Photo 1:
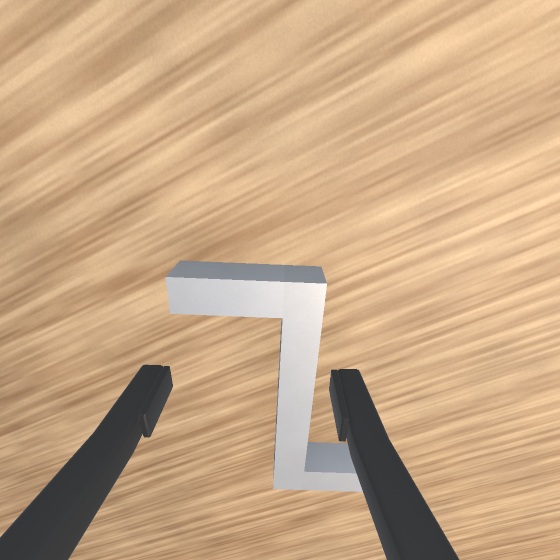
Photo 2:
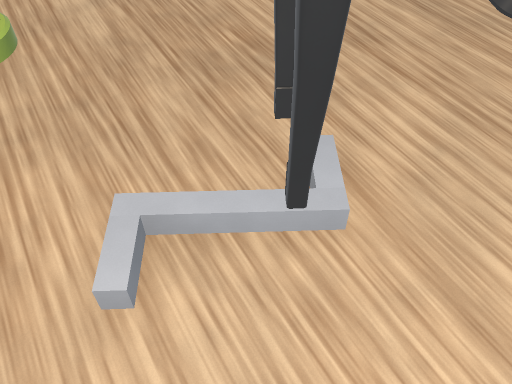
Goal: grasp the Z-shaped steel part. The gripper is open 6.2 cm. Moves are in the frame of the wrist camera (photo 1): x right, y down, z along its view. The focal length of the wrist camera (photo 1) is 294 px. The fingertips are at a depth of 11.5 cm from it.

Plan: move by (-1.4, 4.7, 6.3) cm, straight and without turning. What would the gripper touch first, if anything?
The Z-shaped steel part
